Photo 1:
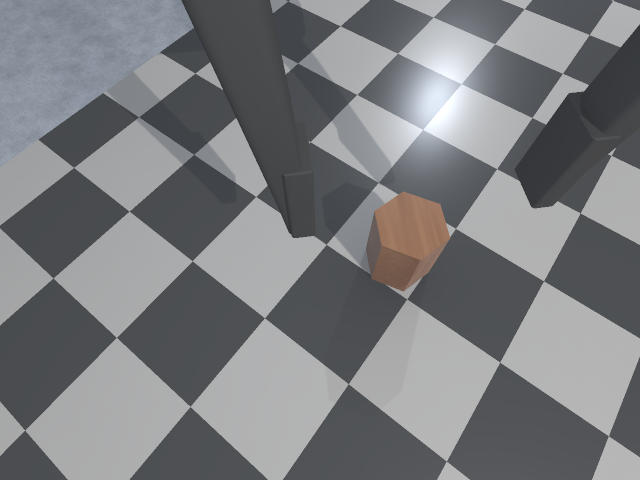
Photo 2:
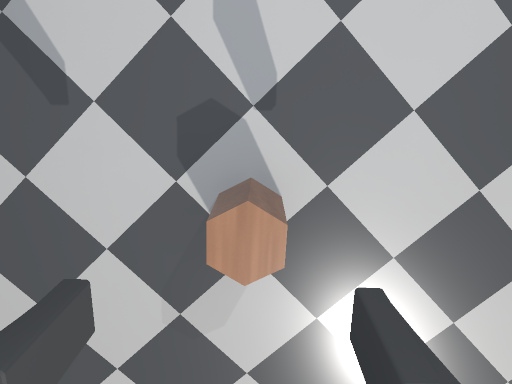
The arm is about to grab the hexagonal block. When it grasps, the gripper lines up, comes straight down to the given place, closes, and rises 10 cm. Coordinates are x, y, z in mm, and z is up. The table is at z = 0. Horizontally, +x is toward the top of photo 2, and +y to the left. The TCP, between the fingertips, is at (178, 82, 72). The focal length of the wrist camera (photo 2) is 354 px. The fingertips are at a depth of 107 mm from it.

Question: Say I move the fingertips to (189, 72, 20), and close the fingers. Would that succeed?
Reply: Yes
